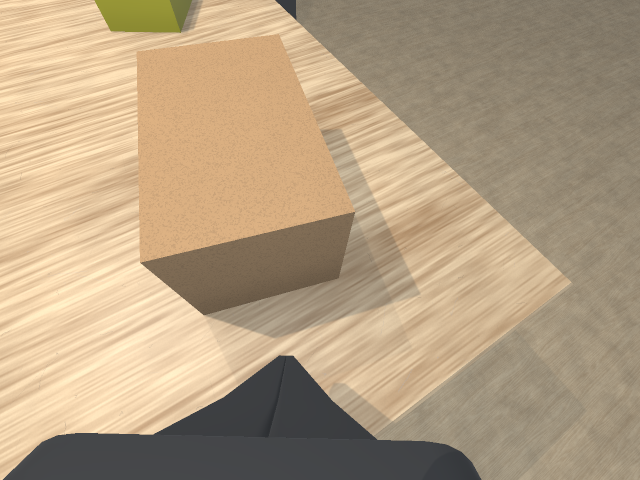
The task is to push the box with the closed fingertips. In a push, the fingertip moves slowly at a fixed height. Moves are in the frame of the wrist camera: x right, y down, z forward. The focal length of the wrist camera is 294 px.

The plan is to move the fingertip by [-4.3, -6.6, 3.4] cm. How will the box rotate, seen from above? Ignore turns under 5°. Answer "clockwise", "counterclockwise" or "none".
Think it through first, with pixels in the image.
The push goes from [286, 360] to [215, 214].
In the image, it goes mostly up.
The center of mass is at [242, 170].
The push's line passes left of the center of mass.
Pushing up, left of the center of mass, turns it clockwise.
Answer: clockwise

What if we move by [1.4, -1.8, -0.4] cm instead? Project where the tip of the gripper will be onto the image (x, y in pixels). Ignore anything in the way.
[317, 321]

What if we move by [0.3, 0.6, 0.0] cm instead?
[293, 373]
